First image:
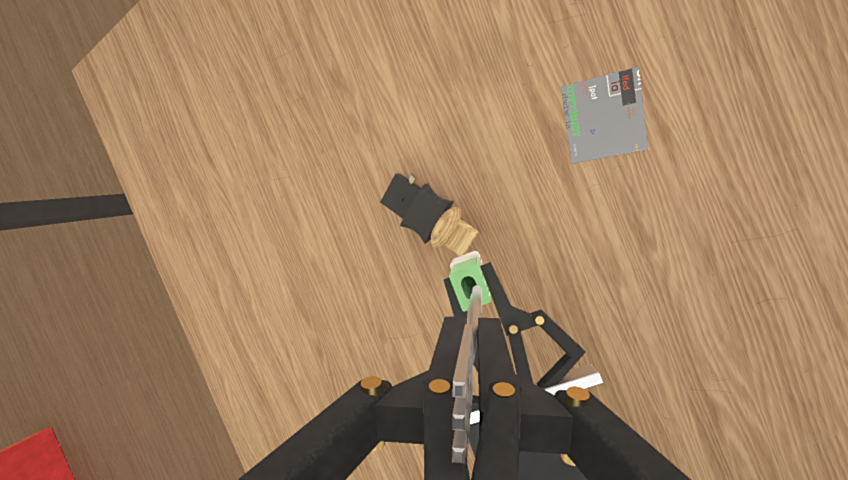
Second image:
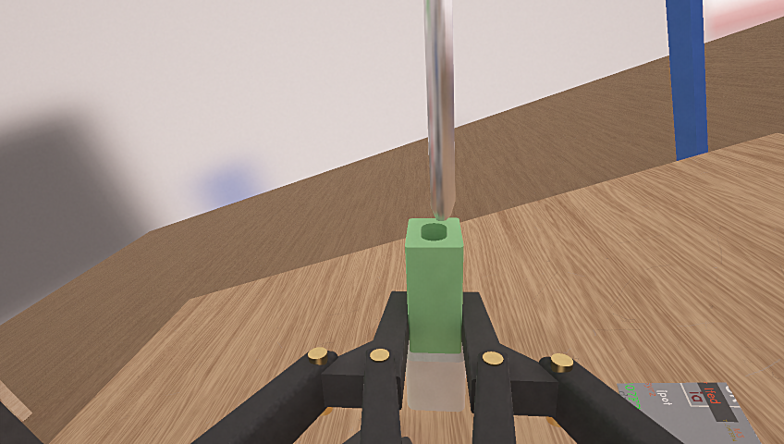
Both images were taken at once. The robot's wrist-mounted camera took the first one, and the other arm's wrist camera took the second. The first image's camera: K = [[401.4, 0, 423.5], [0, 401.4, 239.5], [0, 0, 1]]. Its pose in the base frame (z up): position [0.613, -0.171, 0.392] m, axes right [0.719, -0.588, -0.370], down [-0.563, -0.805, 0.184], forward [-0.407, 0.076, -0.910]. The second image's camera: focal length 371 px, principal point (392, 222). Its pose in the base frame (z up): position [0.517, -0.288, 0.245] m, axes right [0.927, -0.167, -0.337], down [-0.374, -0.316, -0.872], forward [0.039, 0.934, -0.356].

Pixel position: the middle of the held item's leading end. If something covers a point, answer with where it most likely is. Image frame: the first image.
(477, 294)
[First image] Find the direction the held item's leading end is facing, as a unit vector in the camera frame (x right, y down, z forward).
[0.15, -0.03, 0.99]
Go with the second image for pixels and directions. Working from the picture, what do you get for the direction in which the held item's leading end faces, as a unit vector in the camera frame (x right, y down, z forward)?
[0.07, 0.94, 0.34]
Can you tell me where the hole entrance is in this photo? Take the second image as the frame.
(433, 231)
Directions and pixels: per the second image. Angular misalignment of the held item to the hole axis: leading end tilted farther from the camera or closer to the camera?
Closer
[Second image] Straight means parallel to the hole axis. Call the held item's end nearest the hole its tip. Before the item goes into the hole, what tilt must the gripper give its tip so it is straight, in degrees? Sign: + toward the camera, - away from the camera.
-2.3°
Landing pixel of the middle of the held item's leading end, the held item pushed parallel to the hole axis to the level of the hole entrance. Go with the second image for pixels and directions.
(443, 236)
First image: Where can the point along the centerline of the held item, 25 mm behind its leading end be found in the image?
(476, 303)
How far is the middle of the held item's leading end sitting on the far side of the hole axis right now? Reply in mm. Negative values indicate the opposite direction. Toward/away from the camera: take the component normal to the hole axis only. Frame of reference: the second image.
-3
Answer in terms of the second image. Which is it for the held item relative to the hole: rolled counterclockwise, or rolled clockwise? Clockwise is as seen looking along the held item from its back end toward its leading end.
Clockwise
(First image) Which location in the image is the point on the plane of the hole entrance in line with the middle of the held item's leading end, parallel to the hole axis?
(477, 292)
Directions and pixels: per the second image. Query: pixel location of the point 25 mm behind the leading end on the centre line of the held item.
(441, 125)
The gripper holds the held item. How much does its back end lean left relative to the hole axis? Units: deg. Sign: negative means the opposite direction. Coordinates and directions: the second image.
1.2
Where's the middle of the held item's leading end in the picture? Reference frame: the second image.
(443, 217)
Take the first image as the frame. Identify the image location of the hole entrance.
(470, 288)
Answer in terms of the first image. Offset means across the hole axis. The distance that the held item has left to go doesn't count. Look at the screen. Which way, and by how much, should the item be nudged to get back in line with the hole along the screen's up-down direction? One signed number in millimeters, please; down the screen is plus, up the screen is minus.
-2 mm
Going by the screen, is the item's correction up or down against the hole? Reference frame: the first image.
The correction is up on the screen.
